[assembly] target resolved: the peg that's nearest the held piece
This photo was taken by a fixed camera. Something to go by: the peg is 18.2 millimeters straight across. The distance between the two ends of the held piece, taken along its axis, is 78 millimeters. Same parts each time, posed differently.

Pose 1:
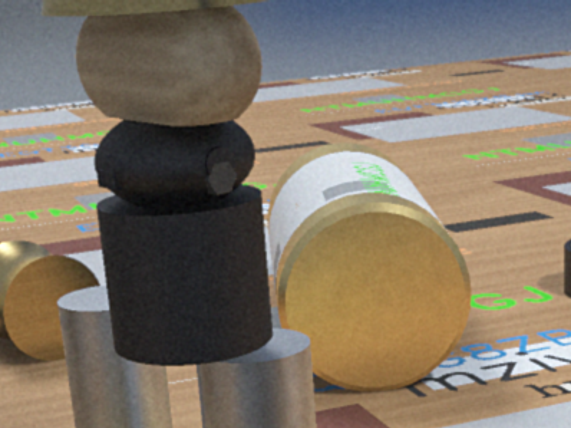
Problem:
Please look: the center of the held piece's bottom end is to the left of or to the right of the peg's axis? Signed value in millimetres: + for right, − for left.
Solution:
-9

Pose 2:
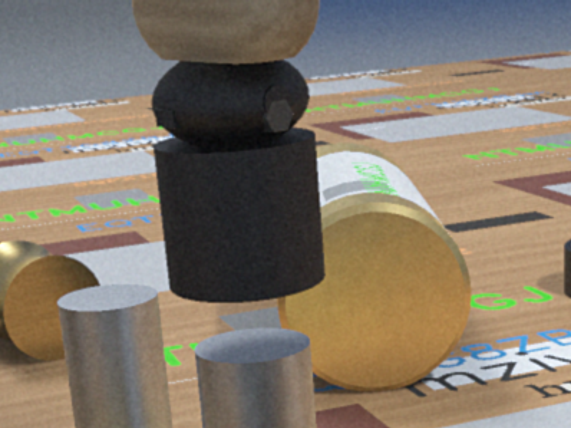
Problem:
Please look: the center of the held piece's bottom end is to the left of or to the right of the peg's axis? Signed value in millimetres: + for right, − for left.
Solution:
0

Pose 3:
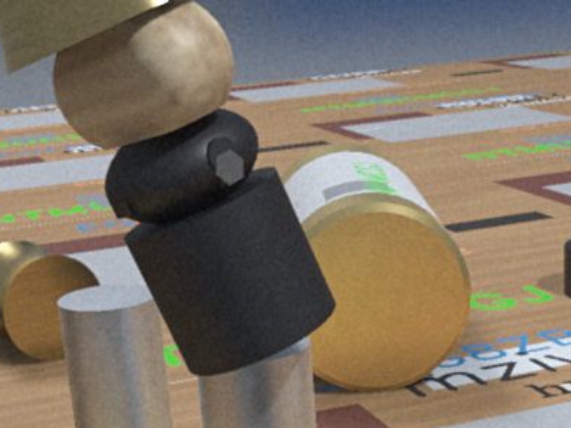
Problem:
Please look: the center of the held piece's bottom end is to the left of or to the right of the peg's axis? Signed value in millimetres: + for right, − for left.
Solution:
2

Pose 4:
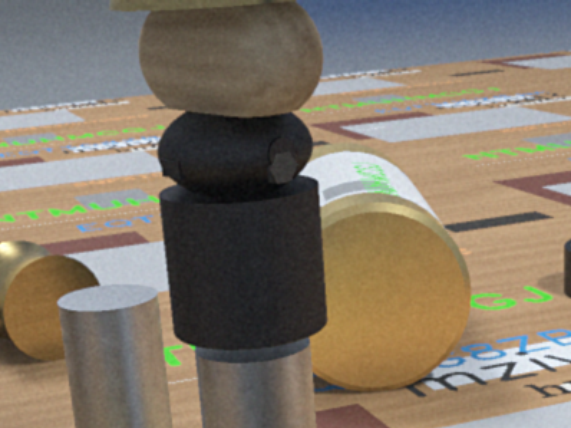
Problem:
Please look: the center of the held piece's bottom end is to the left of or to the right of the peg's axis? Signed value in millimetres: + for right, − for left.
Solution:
0

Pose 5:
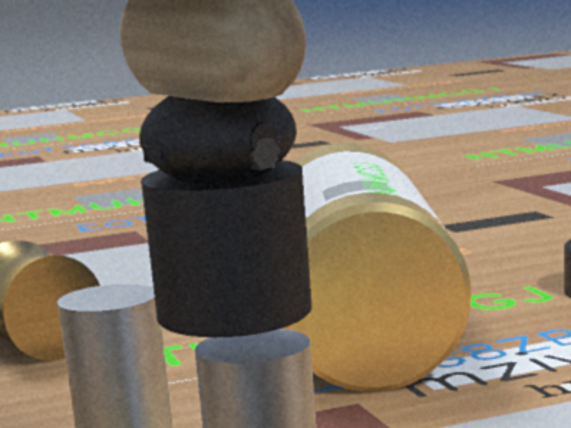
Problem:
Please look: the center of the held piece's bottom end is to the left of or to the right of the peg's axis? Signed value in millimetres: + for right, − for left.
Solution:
-2

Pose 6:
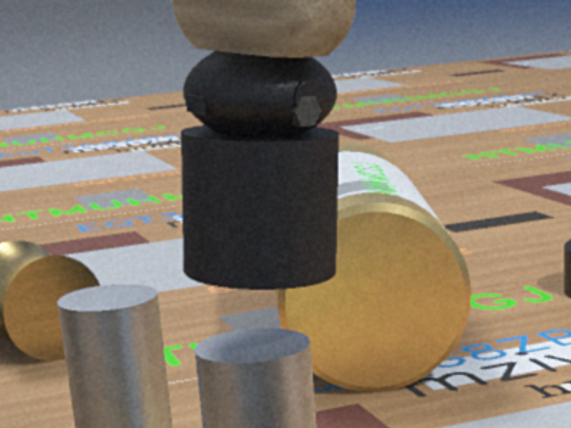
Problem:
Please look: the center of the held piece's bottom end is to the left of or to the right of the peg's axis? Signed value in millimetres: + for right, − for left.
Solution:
2

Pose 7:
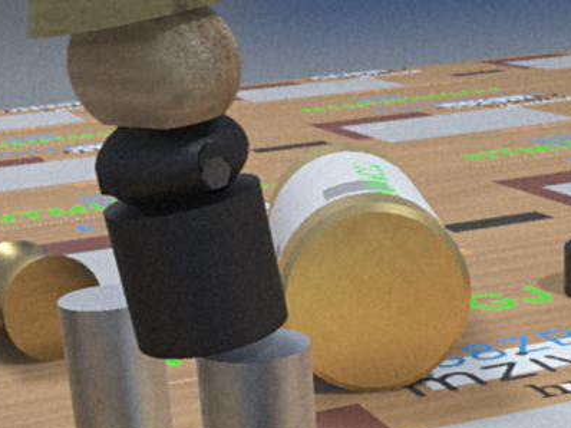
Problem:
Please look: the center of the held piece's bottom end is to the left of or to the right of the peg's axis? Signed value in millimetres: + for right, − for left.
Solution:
-6

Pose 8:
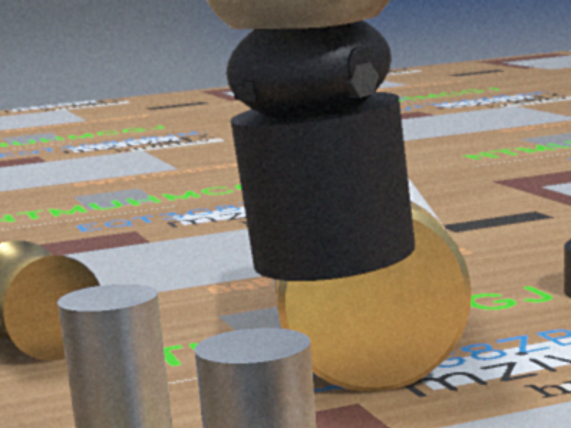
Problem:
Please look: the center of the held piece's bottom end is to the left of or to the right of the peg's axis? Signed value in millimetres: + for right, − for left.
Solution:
13
